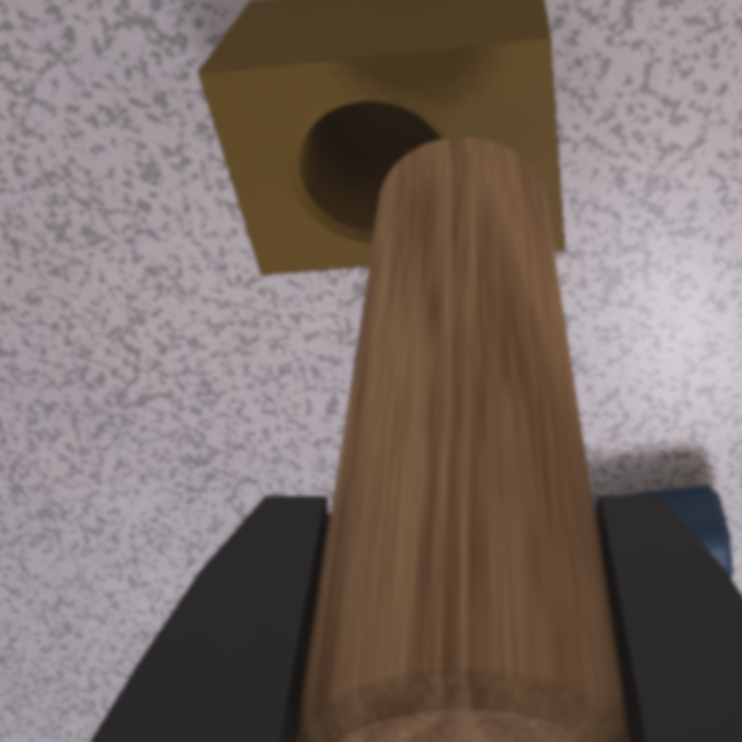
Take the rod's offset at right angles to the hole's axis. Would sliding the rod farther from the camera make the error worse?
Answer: No

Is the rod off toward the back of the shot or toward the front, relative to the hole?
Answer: Toward the front

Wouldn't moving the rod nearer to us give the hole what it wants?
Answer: No

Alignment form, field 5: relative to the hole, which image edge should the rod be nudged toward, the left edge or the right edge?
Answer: Left edge

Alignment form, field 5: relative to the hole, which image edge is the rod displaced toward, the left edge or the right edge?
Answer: Right edge

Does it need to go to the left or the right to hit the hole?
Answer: left

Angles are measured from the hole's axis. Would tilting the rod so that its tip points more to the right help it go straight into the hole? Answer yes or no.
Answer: yes

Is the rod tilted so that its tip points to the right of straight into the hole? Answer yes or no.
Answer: no

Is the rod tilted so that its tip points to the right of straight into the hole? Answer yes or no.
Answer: no
